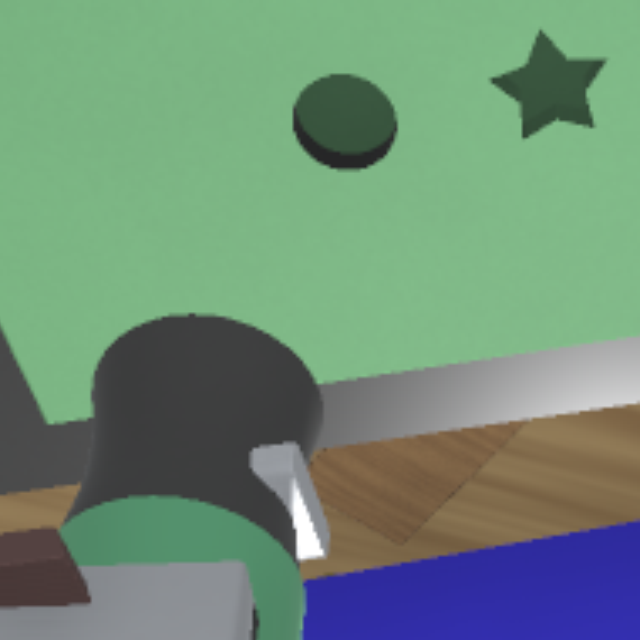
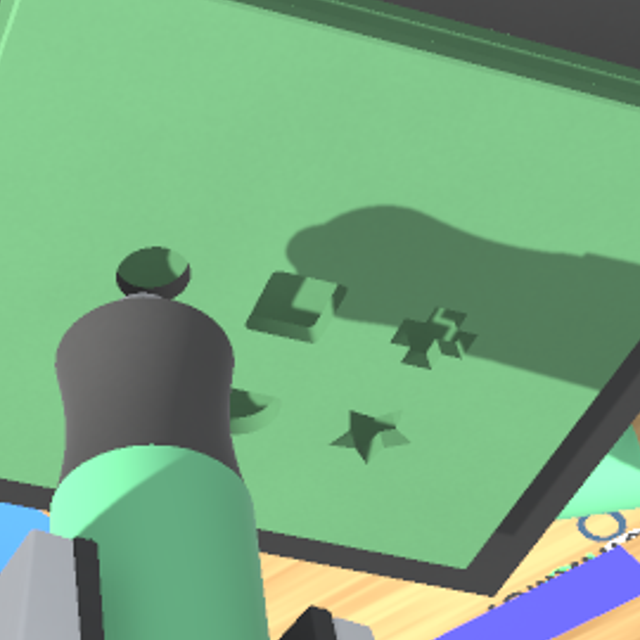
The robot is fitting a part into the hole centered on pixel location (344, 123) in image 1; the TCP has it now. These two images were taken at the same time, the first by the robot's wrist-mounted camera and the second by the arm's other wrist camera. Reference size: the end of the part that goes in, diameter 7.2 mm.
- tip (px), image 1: [218, 353]
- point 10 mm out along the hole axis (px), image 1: [334, 190]
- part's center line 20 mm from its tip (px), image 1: [182, 548]
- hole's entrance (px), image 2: [153, 275]
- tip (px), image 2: [142, 320]
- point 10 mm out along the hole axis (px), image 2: [161, 339]
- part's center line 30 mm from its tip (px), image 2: [154, 577]
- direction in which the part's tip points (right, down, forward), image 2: [0.04, -0.59, 0.80]
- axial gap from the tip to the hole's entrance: 19.2 mm
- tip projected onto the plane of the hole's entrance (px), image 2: [127, 195]
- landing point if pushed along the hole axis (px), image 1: [249, 213]

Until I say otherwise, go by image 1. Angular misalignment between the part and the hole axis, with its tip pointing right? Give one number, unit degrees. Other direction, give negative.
-1

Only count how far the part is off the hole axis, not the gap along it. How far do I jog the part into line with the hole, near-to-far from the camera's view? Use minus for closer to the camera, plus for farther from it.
-9.8 mm

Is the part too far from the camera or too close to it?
Too far from the camera, by 9.8 mm.

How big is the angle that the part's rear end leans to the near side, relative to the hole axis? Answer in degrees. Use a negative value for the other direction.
-3

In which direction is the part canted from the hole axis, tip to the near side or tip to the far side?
near side

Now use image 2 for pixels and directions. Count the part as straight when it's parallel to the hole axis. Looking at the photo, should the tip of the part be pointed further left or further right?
It should be pointed further left.

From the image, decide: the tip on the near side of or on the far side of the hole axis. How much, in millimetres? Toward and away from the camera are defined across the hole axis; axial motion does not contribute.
near side, 11.4 mm

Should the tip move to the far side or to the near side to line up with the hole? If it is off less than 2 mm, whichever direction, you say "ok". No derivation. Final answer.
far side
